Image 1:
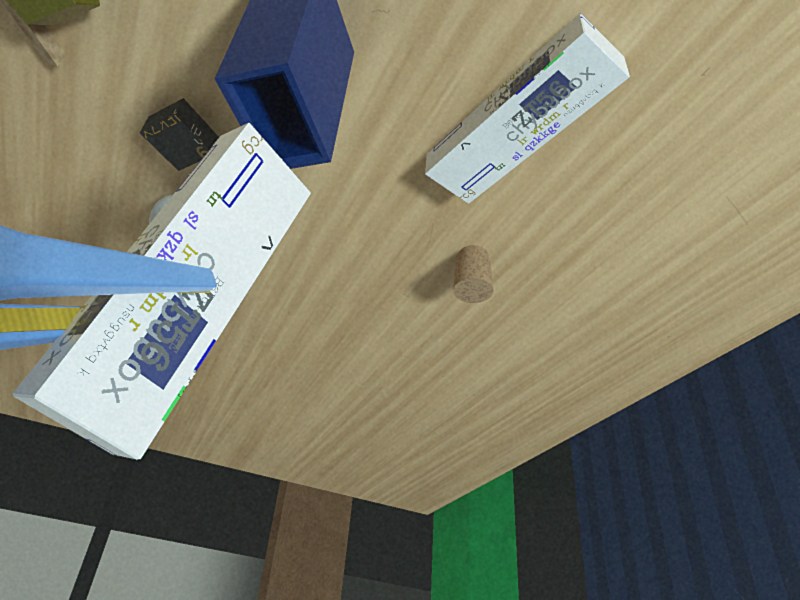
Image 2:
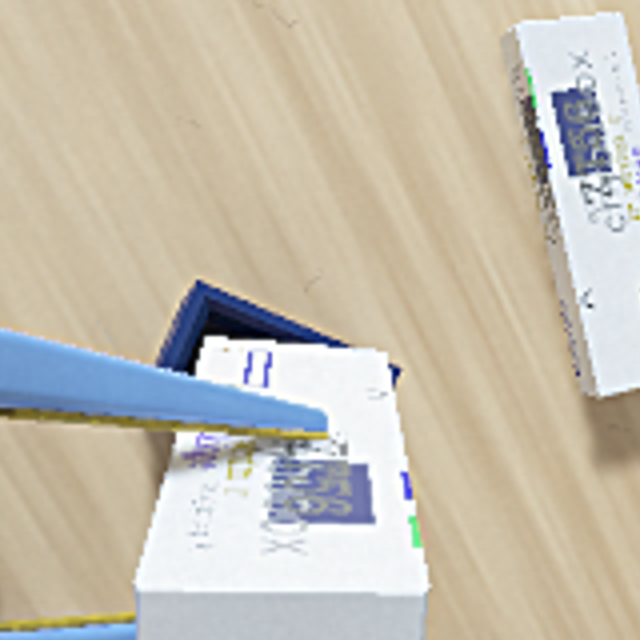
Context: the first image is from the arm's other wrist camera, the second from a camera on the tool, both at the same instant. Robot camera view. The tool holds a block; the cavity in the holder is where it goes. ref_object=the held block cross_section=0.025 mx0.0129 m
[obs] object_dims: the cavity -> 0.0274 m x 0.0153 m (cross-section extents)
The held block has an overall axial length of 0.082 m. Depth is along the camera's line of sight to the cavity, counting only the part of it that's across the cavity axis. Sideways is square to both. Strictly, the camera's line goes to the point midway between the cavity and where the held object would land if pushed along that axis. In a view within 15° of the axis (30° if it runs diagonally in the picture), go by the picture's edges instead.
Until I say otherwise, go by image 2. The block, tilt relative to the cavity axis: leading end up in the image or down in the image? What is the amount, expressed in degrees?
16.3 deg up
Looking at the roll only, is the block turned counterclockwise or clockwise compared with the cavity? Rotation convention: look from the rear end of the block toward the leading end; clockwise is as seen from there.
counterclockwise
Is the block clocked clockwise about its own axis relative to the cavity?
no
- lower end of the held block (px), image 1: [267, 163]
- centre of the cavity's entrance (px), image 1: [276, 122]
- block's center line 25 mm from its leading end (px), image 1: [220, 229]
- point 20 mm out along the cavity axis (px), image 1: [261, 167]
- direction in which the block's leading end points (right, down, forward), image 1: [0.37, -0.78, 0.51]
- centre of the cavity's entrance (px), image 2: [277, 387]
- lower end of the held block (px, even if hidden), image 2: [296, 385]
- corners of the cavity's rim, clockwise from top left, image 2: [210, 308], [375, 378], [340, 461], [172, 396]
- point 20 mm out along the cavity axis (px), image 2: [292, 389]
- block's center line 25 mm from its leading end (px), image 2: [294, 441]
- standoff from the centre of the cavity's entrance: 17.9 mm
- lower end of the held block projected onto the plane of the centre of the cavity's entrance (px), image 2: [283, 383]
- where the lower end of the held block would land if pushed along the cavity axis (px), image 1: [279, 124]
